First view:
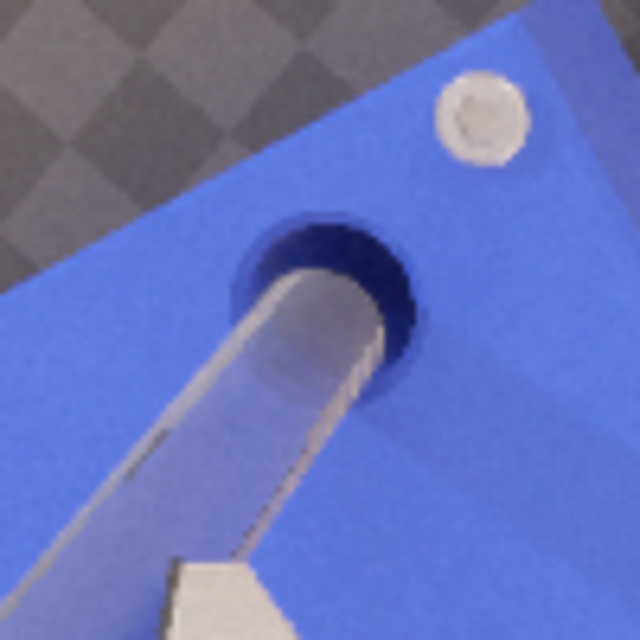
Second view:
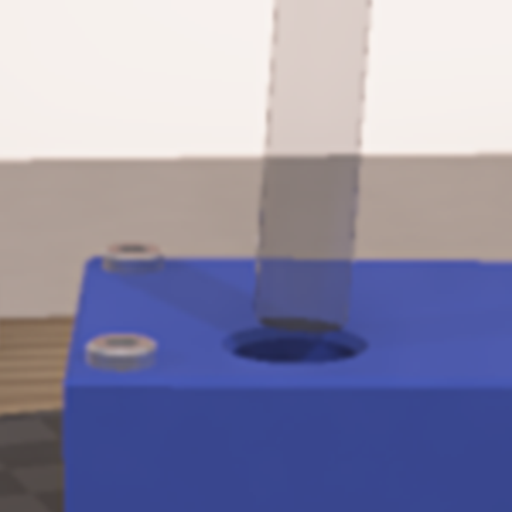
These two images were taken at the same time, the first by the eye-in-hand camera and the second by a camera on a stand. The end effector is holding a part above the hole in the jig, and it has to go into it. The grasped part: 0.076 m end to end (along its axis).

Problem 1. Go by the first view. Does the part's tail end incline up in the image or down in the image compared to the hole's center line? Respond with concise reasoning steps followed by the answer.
Tip at (321, 329)
50 mm back along its center line: (120, 594)
If it were straight, that would be at (125, 495)
The difference has a component of 101.4 px down in the image
At about 17.5 px/mm, that's 101.4 / 17.5 = 5.8 mm
Its tail end leans asin(5.8 / 50) = 7° that way, so its tip points up in the image
Answer: Down
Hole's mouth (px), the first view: (327, 310)
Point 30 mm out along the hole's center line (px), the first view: (224, 395)
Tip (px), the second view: (300, 324)
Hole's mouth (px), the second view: (294, 344)
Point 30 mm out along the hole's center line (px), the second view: (296, 49)
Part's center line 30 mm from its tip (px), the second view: (321, 26)
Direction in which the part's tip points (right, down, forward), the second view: [-0.09, 0.97, 0.21]
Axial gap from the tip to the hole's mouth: 1.8 mm
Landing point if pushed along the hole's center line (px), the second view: (300, 342)
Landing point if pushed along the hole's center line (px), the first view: (326, 324)
